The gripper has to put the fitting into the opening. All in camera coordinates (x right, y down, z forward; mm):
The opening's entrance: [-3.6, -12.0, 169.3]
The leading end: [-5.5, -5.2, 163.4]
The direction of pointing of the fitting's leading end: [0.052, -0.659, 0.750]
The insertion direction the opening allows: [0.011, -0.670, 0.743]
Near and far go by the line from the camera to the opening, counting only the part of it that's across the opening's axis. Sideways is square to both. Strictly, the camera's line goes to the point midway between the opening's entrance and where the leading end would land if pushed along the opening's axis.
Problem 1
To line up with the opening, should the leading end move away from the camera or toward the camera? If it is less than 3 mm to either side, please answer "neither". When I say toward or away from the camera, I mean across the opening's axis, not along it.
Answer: neither

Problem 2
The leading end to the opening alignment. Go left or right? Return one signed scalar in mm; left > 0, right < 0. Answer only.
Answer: -1.8

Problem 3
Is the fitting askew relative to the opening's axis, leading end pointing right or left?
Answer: Right

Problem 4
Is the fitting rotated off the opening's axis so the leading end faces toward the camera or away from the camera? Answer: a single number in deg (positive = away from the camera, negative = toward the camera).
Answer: 0.6
